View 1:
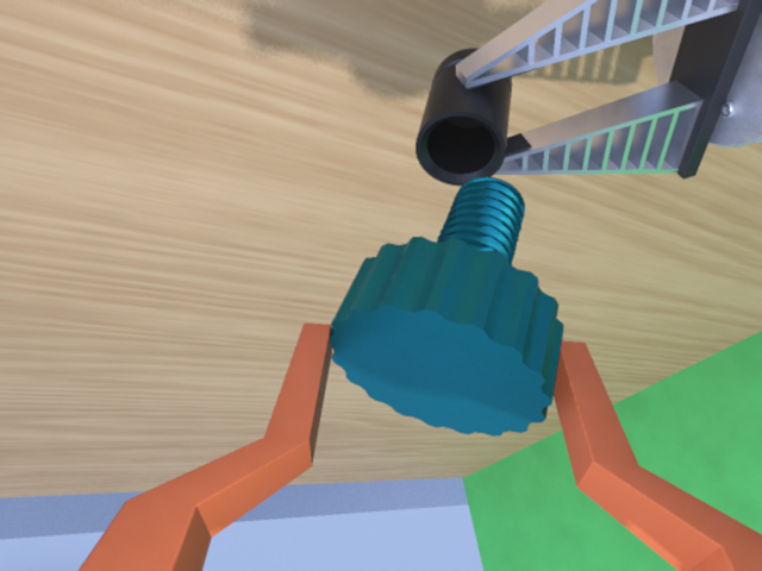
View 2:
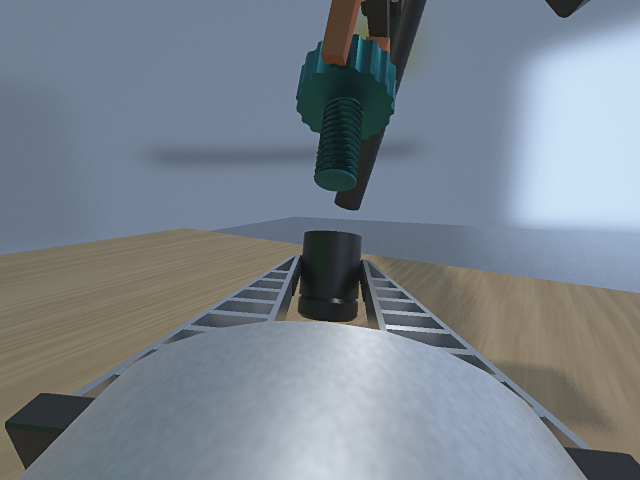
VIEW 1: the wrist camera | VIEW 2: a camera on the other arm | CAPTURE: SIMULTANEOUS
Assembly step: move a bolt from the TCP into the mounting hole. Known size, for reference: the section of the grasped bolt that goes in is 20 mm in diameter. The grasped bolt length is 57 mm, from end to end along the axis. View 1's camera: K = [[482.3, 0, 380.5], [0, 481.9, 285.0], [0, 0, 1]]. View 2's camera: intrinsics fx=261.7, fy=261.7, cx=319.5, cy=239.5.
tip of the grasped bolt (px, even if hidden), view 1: (489, 204)
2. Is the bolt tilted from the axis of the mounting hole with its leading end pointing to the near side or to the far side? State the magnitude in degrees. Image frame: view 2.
near side, 8°
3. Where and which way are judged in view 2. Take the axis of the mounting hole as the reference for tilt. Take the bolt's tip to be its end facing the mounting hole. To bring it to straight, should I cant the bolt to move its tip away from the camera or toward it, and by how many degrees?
Tip away from the camera, 8°
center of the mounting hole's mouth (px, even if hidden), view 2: (332, 235)
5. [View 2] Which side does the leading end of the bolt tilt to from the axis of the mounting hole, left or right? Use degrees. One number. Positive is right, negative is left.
-3
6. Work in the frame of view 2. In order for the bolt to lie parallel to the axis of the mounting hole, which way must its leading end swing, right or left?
right
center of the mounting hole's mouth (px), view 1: (459, 151)
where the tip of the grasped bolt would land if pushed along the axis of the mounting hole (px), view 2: (331, 231)
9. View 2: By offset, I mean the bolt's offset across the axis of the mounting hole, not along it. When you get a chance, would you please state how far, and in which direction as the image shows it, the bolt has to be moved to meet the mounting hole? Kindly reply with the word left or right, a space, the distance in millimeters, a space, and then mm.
right 0.8 mm
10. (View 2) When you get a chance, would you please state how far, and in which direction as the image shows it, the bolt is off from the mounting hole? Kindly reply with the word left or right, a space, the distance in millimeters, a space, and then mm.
left 0.8 mm
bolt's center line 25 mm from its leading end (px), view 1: (468, 269)
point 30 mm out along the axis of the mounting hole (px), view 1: (446, 219)
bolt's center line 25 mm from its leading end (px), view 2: (340, 135)
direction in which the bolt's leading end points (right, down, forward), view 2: [-0.13, 0.96, -0.26]
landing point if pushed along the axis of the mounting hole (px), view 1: (496, 152)
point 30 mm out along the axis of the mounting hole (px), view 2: (337, 176)
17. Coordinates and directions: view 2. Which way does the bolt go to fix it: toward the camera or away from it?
Away from the camera, 11.0 mm.
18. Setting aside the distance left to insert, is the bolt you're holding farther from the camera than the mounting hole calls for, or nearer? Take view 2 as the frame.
Nearer
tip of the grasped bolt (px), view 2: (334, 182)
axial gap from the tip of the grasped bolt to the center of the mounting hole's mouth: 22.7 mm
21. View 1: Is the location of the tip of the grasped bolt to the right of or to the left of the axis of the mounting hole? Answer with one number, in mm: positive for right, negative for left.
11.0
